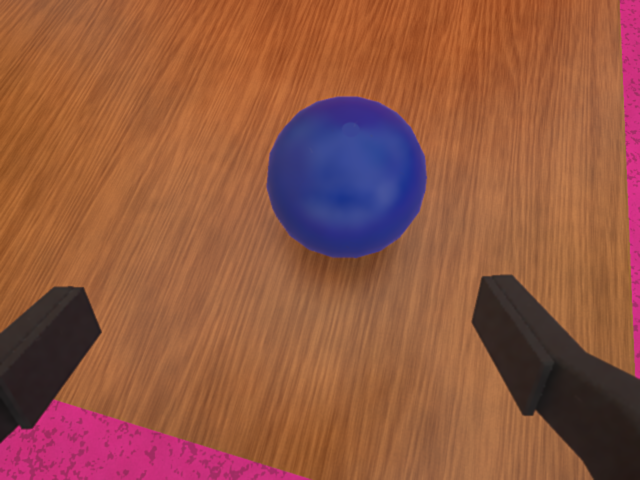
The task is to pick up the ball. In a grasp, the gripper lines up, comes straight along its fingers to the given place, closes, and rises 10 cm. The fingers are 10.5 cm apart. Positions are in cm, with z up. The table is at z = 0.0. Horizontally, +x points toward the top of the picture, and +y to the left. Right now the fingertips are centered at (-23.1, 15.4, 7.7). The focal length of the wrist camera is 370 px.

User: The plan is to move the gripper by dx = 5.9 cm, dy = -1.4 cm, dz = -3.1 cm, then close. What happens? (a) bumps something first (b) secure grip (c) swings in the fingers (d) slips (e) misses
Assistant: b
